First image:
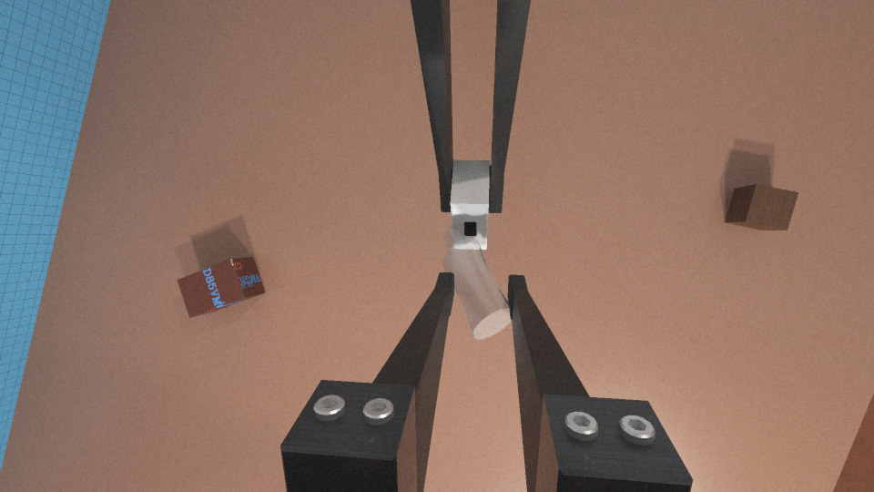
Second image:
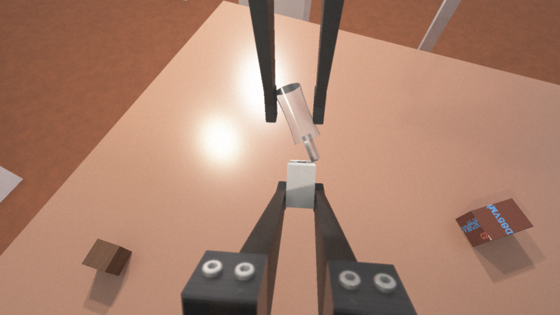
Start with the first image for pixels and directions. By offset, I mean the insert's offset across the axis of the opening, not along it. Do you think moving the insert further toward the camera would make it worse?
No
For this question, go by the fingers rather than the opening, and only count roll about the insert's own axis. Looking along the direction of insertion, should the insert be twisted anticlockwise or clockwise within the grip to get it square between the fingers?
anticlockwise
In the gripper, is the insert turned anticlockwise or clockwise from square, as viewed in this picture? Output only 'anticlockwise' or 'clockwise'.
clockwise
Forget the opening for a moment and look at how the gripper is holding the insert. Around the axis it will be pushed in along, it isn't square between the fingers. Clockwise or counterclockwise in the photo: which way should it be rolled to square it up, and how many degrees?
counterclockwise, 14 degrees
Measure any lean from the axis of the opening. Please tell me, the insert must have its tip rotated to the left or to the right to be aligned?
To the right.
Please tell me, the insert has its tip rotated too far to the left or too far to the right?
Too far to the left.
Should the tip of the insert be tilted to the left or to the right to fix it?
The tip should be tilted to the right.
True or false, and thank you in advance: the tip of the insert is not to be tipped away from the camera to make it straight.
True
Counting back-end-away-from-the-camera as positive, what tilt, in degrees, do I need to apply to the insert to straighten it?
2 degrees
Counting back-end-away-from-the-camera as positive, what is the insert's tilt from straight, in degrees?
-2 degrees
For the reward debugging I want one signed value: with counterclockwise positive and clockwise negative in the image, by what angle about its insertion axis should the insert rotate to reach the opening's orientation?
14°
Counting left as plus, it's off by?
9 mm
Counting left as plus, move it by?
-9 mm
